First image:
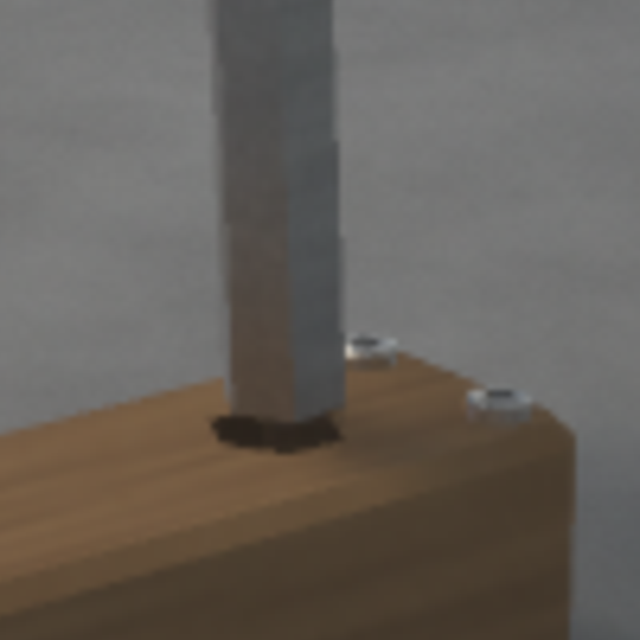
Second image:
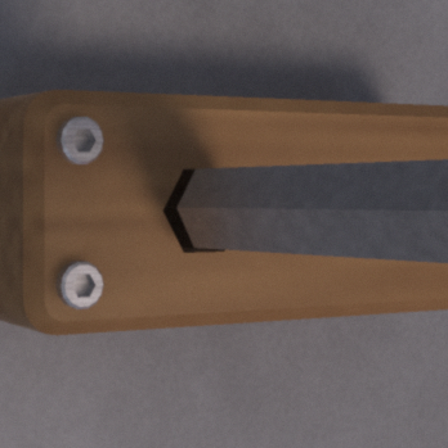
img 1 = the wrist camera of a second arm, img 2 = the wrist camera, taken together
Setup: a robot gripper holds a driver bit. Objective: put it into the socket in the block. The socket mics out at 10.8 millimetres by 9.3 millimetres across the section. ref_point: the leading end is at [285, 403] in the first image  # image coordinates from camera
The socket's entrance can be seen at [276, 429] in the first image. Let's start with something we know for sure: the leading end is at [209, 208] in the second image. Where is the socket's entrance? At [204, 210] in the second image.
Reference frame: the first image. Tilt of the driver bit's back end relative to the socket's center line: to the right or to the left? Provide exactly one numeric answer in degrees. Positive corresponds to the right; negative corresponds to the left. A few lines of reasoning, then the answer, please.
Leading end at [285, 403]
20 mm back along its center line: [275, 152]
If it were straight, that would be at [291, 146]
The difference has a component of 15.8 px to the left
At about 13.43 px/mm, that's 15.8 / 13.43 = 1.2 mm
Its back end leans asin(1.2 / 20) = 3° that way, so its leading end points to the right
Answer: -3

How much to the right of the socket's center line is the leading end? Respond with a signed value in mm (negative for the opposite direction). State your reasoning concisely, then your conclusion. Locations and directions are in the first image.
Leading end at [285, 403], socket at [276, 429]
Gap along the axis ≈ 2.0 mm
Pushed straight in, it lands at [284, 429]
Its miss has a component of 8.2 px to the right
Scale that way ≈ 13.27 px/mm
Offset = 8.2 / 13.27 = 0.6 mm
Answer: 0.6

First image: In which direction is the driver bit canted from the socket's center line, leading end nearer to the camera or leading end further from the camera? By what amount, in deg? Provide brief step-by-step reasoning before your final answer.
If it were straight, the driver bit would be seen about 70° from end-on
It's seen about 66° from end-on
Its back end leans 70 - 66 = 4° nearer to the camera, so its leading end points further from the camera
Answer: 4 degrees further

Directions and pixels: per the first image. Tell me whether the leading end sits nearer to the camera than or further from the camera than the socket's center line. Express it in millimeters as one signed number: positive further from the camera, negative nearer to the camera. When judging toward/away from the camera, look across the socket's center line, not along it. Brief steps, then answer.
The first image: leading end at [285, 403], socket at [276, 429]
The second image: leading end at [209, 208], socket at [204, 210]
Let g be the gap along the axis, d the offset away from the first image's camera, and s the offset to the right in the first image
s ≈ 0.6 mm
In the first image it looks 2.0 mm out along the axis: 0.94 g + 0.34 d = 2.0
In the second image it looks -0.2 mm across the axis (down is positive): 0.78 d - 0.63 s = -0.2
Solving: g = 2.0 mm, d = 0.2 mm
Answer: 0.2

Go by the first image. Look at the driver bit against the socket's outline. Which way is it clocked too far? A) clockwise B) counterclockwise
A

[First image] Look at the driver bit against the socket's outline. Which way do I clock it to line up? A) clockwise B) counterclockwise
B
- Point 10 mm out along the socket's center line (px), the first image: [279, 302]
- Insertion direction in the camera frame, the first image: [-0.02, 0.99, 0.16]
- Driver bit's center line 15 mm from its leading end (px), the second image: [307, 209]
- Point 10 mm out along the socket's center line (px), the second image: [258, 212]
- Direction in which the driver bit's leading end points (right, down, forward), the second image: [-0.51, 0.02, 0.86]
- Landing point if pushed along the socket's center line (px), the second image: [199, 208]
